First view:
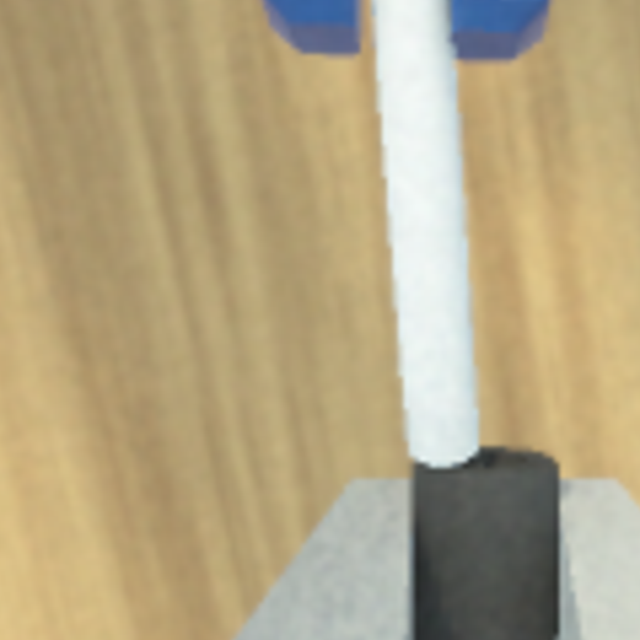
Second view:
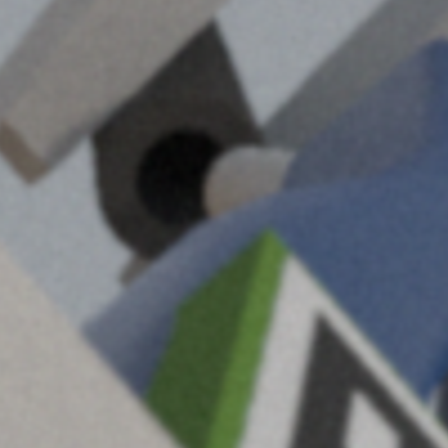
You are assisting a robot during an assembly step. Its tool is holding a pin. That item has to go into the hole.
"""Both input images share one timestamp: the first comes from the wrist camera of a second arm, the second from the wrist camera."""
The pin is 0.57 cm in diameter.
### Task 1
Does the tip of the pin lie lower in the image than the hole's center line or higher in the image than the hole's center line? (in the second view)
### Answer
lower
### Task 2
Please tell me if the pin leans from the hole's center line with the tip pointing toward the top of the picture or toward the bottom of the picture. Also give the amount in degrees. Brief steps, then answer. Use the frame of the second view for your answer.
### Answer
Tip at (241, 191)
10 mm back along its center line: (297, 199)
If it were straight, that would be at (254, 230)
The difference has a component of 26.9 px toward the top of the picture
At about 15.82 px/mm, that's 26.9 / 15.82 = 1.7 mm
Its tail end leans asin(1.7 / 10) = 10° that way, so its tip points toward the bottom of the picture
So: down, 10°
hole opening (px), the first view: (485, 459)
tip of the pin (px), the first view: (444, 453)
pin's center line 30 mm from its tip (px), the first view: (418, 97)
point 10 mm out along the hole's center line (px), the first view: (485, 337)
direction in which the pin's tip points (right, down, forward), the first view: [0.06, 0.88, 0.47]
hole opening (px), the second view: (183, 177)
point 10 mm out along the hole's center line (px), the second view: (192, 215)
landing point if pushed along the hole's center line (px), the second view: (240, 188)
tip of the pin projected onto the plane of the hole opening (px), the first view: (444, 464)
